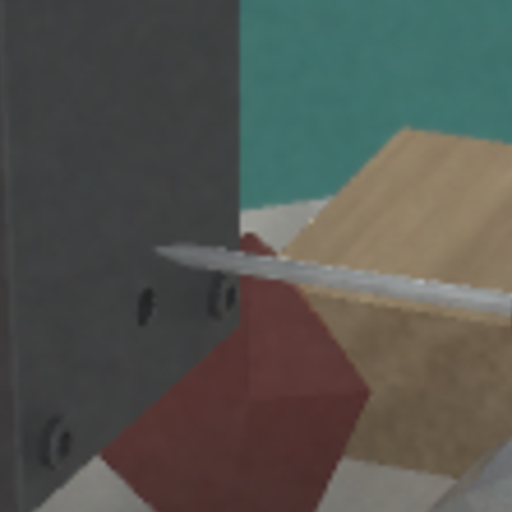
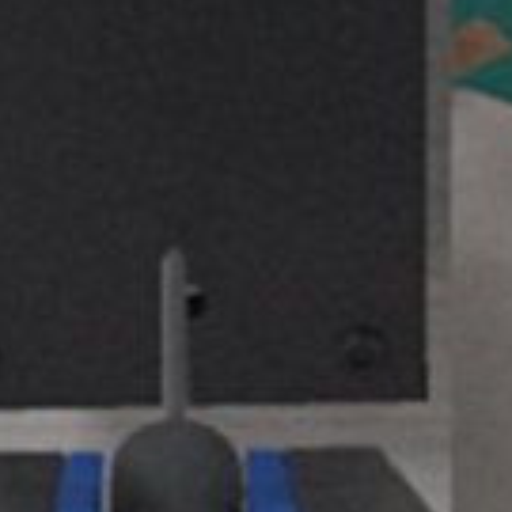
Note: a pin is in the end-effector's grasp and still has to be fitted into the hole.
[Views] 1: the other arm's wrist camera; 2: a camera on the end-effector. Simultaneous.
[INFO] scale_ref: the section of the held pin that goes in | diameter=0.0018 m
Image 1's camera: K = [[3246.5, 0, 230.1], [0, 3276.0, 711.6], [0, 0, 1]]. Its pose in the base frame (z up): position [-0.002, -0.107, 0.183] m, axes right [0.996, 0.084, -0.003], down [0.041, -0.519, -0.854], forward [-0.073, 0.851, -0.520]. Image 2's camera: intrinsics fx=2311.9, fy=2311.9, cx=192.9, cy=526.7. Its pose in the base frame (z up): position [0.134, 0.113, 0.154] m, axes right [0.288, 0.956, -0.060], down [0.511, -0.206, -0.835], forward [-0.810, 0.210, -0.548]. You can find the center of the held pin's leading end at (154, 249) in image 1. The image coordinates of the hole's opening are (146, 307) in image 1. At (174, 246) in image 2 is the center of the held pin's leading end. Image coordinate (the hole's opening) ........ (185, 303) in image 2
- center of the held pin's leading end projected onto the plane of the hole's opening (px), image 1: (143, 247)
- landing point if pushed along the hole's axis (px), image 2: (175, 240)
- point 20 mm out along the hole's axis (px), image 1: (352, 347)
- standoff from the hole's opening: 1 mm
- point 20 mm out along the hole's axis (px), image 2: (168, 426)
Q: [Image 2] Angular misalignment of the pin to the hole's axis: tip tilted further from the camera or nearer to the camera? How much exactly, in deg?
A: further, 1°
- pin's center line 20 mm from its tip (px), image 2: (175, 366)
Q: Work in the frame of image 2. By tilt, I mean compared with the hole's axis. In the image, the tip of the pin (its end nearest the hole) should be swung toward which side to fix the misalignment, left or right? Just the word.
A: right
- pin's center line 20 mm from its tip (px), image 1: (369, 283)
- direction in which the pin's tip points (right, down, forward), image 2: [-0.01, -0.55, 0.84]
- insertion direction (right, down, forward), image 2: [0.06, -0.55, 0.83]
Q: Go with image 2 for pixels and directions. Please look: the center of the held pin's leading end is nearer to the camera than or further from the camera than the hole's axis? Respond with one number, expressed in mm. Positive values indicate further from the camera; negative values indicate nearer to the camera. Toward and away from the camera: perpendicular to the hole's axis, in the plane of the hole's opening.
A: -6
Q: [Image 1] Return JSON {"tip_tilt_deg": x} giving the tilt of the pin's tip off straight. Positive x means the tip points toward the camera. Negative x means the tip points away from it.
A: {"tip_tilt_deg": 4}
